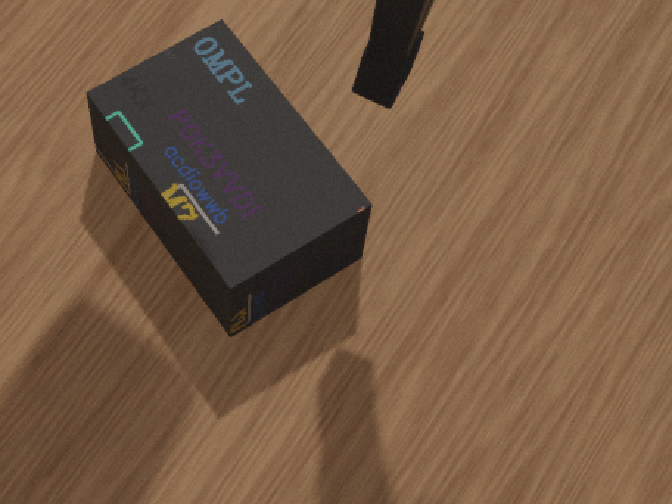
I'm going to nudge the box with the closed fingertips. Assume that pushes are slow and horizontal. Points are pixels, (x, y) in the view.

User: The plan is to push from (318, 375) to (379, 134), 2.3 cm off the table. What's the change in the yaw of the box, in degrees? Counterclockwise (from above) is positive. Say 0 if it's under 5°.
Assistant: 30
